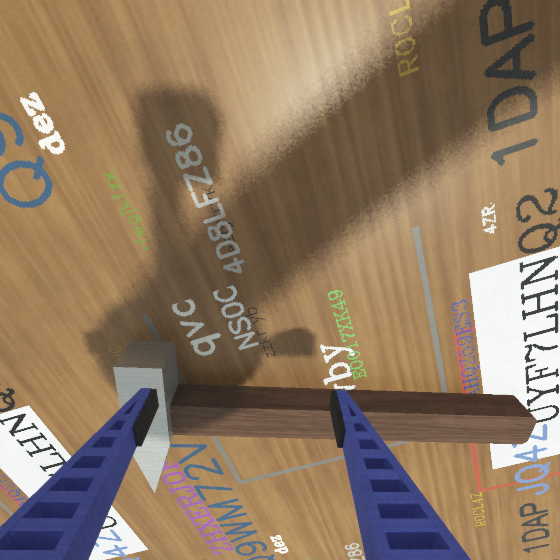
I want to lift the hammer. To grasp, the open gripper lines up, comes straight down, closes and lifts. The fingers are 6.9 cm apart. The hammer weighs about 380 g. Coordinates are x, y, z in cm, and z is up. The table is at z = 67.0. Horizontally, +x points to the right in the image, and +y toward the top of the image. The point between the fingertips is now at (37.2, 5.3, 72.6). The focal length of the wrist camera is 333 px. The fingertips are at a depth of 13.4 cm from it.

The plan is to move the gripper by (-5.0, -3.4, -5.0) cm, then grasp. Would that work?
Yes.

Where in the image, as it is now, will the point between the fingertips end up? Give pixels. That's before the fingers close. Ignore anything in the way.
(168, 382)

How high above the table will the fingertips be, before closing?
0.6 cm
